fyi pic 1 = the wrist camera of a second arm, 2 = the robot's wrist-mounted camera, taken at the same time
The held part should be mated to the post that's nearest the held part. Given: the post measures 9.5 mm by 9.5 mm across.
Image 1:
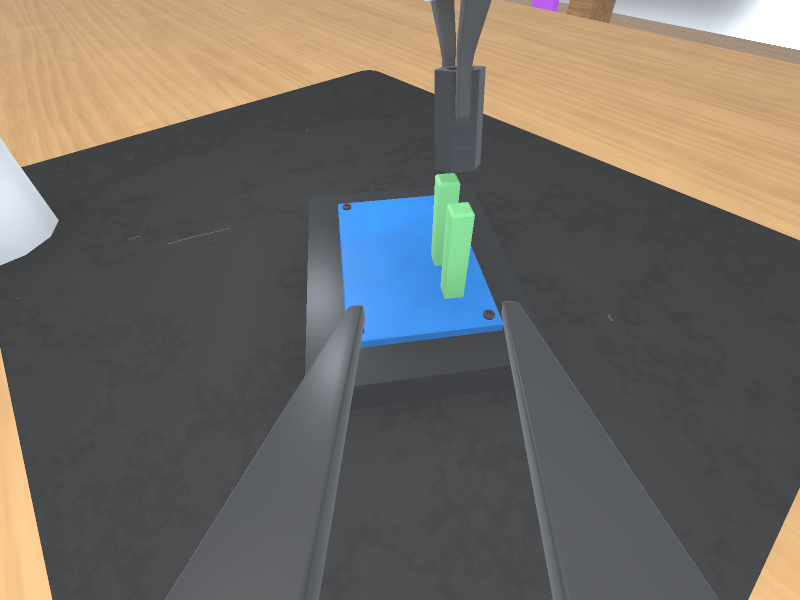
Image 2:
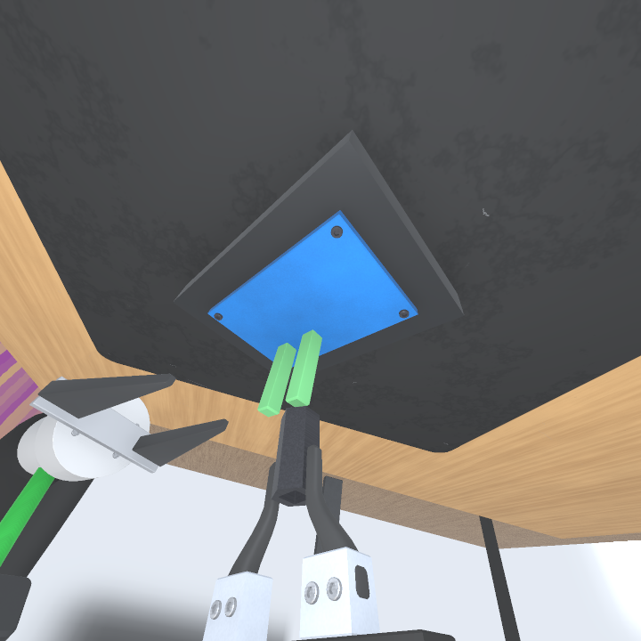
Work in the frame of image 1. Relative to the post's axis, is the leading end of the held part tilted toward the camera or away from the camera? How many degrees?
Toward, 11°
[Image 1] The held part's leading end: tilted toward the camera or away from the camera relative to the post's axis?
Toward
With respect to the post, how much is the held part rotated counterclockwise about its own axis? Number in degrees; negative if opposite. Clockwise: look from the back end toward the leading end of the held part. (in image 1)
0
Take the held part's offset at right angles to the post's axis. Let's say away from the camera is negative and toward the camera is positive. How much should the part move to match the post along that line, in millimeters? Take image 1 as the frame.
+1.2 mm
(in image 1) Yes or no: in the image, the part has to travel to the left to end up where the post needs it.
Yes
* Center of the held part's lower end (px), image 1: [457, 166]
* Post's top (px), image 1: [447, 177]
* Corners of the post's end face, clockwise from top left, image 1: [437, 174], [454, 172], [458, 181], [440, 183]
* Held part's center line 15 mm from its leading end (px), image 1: [458, 129]
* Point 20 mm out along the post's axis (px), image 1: [451, 133]
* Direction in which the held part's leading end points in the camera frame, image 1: [0.05, 0.83, 0.56]
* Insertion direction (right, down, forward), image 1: [0.01, 0.70, 0.72]
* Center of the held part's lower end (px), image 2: [300, 416]
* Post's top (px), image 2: [296, 403]
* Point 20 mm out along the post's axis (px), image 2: [288, 442]
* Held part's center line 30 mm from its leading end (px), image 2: [296, 478]
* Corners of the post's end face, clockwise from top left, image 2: [286, 402], [297, 398], [307, 405], [296, 408]
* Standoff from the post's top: 5.2 mm
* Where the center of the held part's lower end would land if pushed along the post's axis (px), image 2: [302, 407]
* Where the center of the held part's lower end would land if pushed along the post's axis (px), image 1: [456, 177]
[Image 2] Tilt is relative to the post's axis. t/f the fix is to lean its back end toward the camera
false
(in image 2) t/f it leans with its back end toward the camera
true
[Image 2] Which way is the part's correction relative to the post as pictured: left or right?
Left
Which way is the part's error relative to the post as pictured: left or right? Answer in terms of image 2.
Right
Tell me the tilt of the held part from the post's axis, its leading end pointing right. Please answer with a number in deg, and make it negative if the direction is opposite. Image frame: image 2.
-7
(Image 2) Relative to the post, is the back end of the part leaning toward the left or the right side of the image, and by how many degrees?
Toward the right side, 7 degrees
